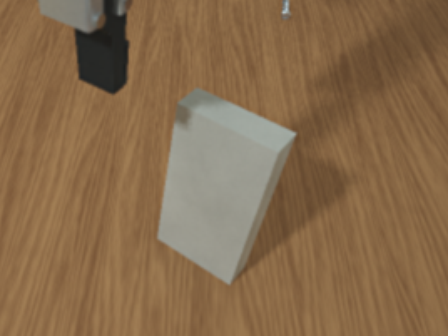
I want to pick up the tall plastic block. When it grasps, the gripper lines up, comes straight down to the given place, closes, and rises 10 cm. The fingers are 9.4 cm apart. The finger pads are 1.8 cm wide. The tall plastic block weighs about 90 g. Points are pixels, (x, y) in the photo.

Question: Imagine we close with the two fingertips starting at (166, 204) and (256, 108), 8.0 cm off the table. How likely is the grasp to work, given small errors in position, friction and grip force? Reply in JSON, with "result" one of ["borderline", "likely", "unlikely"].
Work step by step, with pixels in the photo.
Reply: Way in: clear.
The fingers overlap it by 2.7 cm from their tips.
Width at the pads: 1.7 cm
Once gripped, the pads press on it head-on.
Weight: about 90 g
Center of mass: (214, 194), 0.6 cm horizontally from the middle of where it's gripped
The pads can hold that.
Answer: {"result": "likely"}
